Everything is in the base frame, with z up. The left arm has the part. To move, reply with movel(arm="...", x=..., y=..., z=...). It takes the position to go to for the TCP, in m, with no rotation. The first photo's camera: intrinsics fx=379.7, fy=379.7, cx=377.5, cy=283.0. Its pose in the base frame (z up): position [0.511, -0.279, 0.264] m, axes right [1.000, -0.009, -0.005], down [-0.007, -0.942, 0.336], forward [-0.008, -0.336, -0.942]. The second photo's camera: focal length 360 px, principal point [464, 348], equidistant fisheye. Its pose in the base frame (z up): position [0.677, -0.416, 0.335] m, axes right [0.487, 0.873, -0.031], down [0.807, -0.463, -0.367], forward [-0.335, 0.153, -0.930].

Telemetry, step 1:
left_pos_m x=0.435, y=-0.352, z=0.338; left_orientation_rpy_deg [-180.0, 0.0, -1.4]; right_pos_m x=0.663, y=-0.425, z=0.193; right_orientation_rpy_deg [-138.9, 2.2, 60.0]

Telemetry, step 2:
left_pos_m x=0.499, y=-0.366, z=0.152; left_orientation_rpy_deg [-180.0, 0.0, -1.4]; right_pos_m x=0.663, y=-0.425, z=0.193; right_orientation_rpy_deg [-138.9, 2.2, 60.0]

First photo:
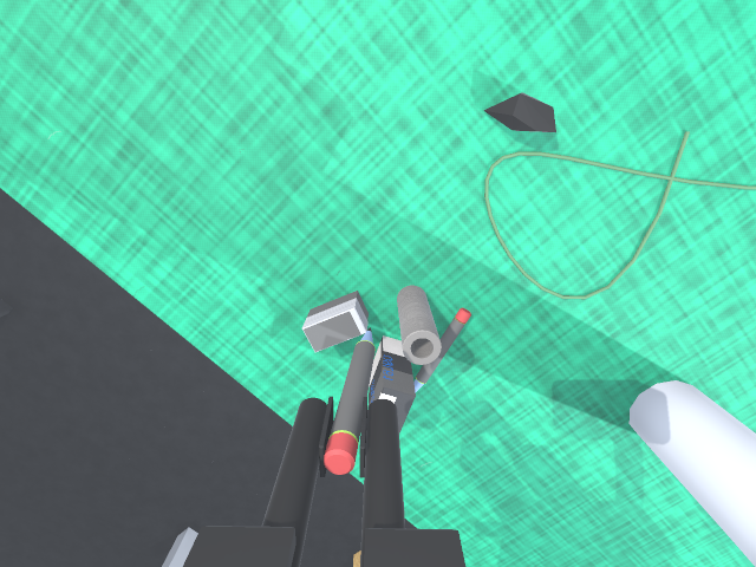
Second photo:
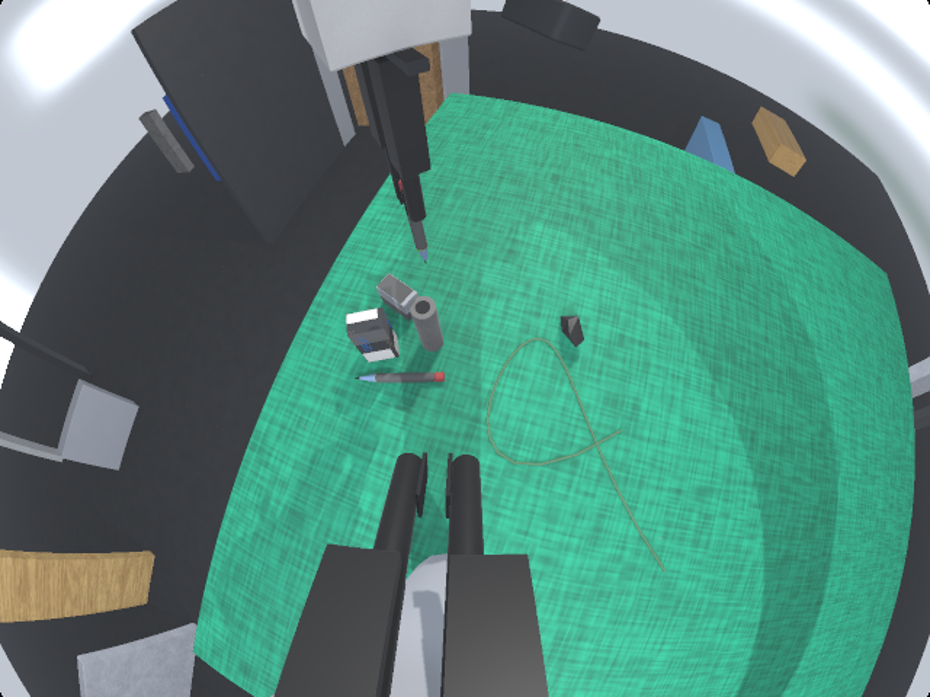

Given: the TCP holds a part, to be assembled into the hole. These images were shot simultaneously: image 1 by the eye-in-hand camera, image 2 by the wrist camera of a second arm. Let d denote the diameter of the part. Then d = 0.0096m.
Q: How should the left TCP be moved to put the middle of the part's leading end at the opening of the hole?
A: movel(arm="left", x=0.528, y=-0.385, z=0.139)
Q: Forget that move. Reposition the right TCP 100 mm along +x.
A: movel(arm="right", x=0.763, y=-0.425, z=0.193)
